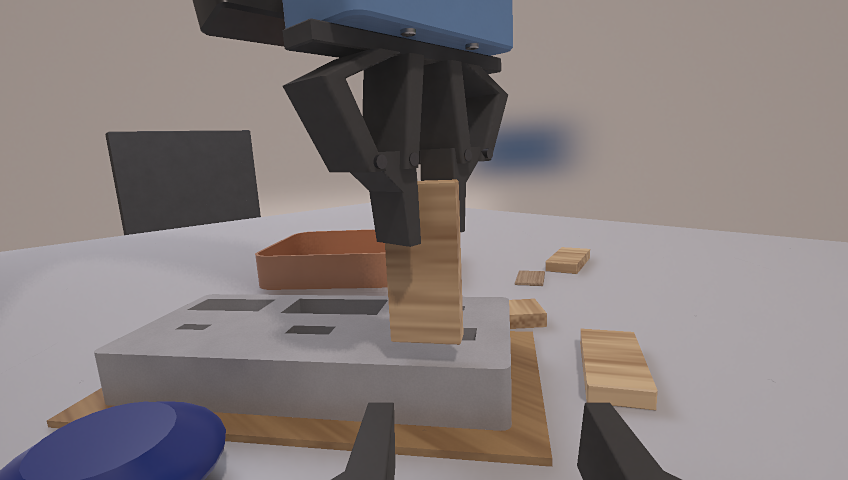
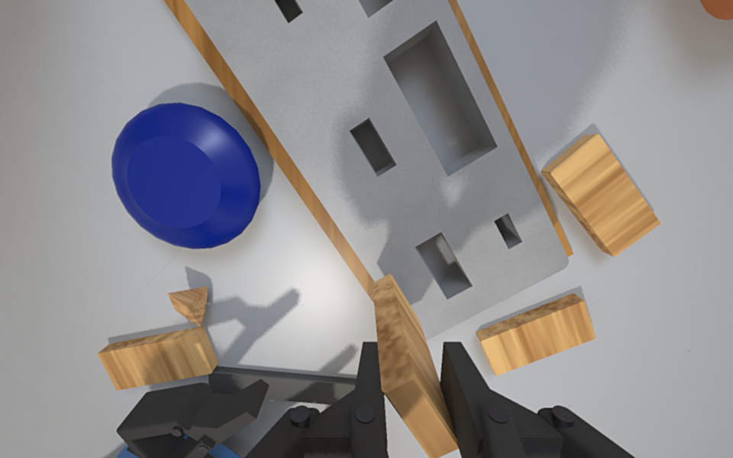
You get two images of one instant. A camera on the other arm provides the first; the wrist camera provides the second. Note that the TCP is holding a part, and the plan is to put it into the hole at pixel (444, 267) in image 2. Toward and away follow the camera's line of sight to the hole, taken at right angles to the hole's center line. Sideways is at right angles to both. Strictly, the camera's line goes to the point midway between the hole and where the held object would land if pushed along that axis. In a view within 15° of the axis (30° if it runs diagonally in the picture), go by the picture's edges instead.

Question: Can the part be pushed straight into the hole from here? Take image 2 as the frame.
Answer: No. Shift the part 27.5 mm right and 3.6 mm toward the camera. Then slide it straight in.
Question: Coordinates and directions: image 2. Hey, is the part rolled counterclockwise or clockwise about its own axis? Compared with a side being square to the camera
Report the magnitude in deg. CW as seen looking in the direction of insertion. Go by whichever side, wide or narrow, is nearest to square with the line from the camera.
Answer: Counterclockwise, 17.3°
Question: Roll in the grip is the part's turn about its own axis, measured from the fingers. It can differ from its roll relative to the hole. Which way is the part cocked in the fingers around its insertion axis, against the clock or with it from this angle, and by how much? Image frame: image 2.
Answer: Against the clock, 30.3°
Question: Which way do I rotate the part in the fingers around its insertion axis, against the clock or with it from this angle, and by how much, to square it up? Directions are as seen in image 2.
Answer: With the clock, 30.3°
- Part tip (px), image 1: (427, 339)
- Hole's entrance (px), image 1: (441, 333)
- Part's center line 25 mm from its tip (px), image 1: (424, 280)
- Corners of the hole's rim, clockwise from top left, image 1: (409, 326), (477, 328), (475, 340), (403, 338)
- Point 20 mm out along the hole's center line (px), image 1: (439, 293)
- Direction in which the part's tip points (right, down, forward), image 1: [0.05, 0.98, 0.18]
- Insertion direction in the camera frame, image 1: [0.05, 0.98, 0.20]
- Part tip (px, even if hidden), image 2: (396, 301)
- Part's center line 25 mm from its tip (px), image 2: (403, 333)
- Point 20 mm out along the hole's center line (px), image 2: (455, 285)
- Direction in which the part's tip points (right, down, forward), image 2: [-0.02, -0.27, 0.96]
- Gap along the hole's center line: 9.3 mm
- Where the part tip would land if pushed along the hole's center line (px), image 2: (394, 291)
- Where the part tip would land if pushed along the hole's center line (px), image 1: (428, 360)
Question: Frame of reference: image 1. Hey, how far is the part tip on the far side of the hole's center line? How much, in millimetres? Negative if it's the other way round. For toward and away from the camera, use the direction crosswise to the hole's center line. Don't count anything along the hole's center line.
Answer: -27.0
